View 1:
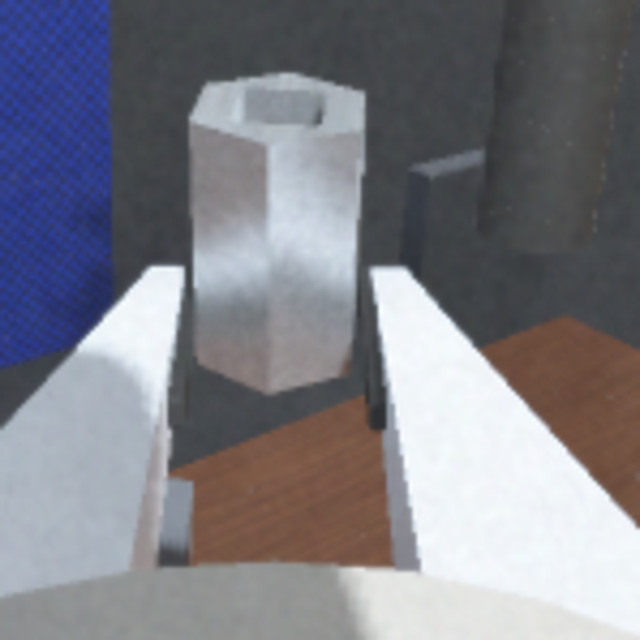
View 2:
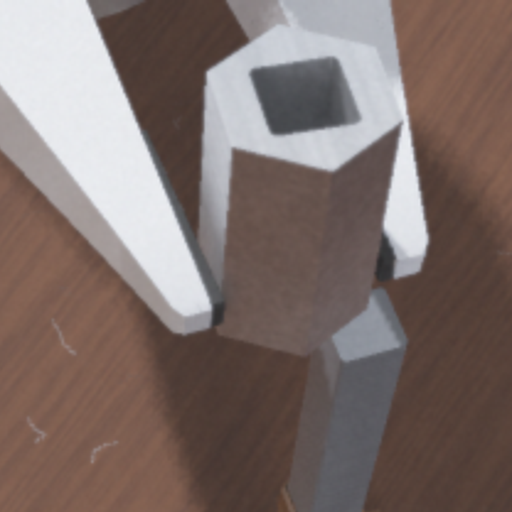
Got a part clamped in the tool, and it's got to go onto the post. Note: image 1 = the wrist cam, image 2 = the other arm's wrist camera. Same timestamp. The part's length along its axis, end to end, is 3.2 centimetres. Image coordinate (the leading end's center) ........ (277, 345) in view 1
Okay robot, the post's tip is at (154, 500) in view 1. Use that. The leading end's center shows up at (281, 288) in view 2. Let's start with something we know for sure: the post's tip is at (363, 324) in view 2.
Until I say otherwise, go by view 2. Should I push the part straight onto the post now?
No. Tilt the part's top 5° towards the camera, pivoting on its leading end. Twist it 5° counterclockwise, as seen from its top. Move the part 11.0 mm right and 10.7 mm away from the camera. Then push it straight on.
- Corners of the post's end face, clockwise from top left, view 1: (122, 477), (194, 480), (188, 525), (111, 522)
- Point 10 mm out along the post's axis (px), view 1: (154, 434)
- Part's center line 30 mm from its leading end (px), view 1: (279, 120)
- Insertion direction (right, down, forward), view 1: [-0.05, 0.91, 0.41]
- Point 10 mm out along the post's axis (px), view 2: (372, 282)
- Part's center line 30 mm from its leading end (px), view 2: (303, 107)
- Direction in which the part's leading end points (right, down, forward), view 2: [-0.03, 0.48, 0.87]
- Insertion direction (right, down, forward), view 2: [-0.03, 0.40, 0.92]
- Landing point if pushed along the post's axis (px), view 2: (269, 378)
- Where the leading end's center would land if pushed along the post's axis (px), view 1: (270, 487)
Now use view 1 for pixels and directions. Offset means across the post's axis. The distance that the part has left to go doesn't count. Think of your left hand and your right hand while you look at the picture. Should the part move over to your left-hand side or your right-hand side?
It should move over to the left-hand side.
